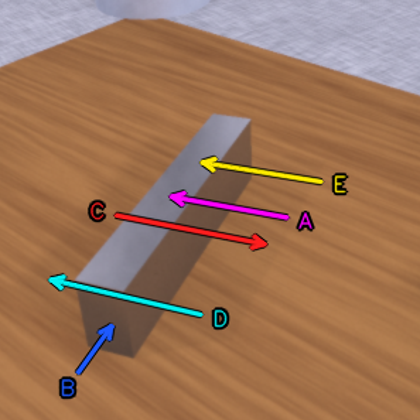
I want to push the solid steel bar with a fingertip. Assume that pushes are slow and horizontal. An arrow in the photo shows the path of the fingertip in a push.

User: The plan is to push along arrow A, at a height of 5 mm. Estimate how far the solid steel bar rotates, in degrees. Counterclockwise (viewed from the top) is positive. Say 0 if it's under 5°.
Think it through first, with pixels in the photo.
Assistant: The push goes from [286, 217] to [172, 196].
In the photo, it goes mostly left.
The center of mass is at [178, 220]. Projected to the push's height, it's at [180, 240].
The push's line passes above the center of mass.
Pushing left, above the center of mass, turns it counterclockwise.
Answer: 30
